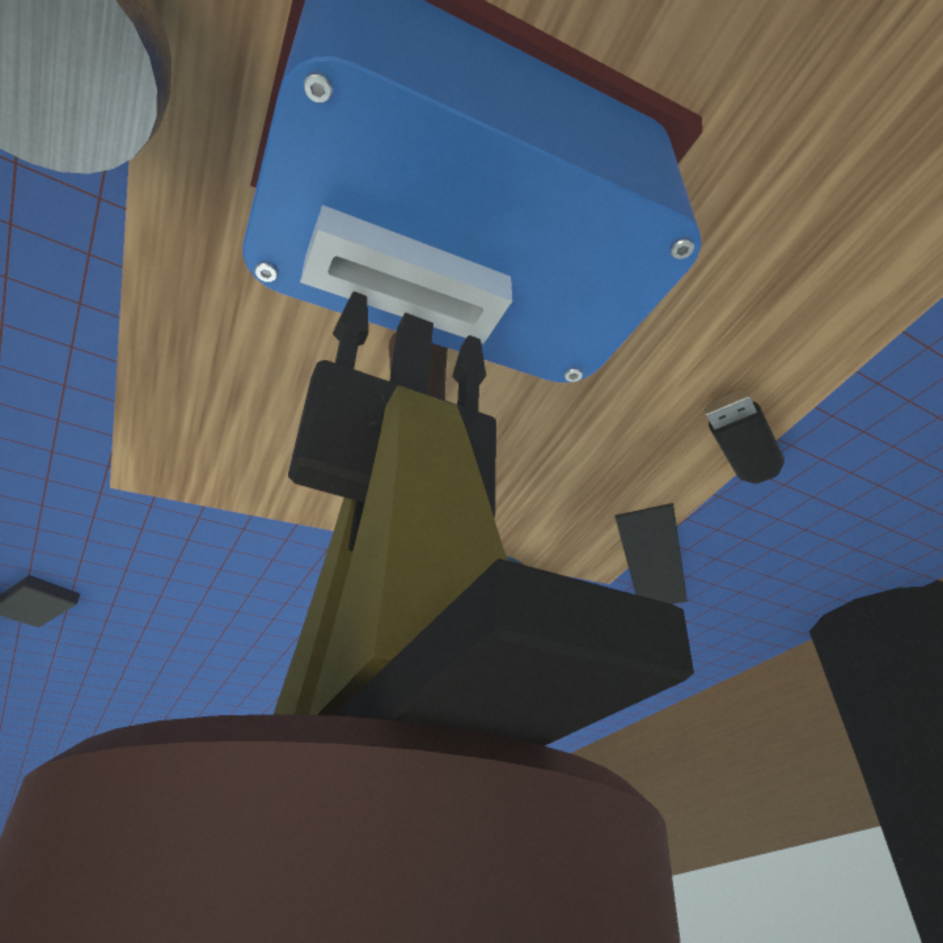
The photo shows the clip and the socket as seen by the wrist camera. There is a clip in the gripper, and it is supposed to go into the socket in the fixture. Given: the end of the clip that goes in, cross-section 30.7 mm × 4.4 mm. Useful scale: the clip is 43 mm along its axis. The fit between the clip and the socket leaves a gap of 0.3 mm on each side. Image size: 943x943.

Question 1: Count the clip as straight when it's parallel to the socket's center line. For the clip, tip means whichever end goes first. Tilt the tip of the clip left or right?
Left
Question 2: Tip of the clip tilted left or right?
Right
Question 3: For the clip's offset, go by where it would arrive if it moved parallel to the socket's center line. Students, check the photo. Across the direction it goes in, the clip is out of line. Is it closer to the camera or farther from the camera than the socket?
Farther
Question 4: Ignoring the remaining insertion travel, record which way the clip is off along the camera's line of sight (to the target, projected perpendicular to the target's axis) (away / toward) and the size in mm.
Away, 6 mm
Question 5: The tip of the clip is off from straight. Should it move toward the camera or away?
toward
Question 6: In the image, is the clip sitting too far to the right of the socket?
Yes
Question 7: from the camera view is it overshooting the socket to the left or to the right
to the right
